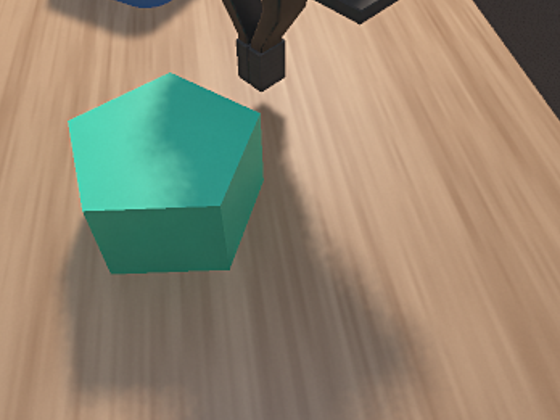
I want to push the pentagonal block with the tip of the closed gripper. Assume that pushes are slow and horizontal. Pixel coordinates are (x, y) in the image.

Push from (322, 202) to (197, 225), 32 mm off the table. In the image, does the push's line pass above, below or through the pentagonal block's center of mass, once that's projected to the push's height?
Below it

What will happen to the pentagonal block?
It slides, and turns clockwise by about 25° (seen from above).
